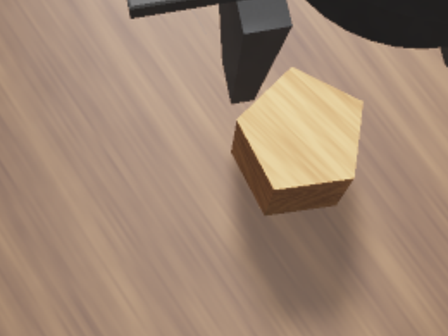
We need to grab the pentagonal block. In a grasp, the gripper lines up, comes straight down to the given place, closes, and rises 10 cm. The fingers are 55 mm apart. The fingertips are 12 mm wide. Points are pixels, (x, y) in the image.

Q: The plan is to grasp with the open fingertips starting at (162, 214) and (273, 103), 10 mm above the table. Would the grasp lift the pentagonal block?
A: No.
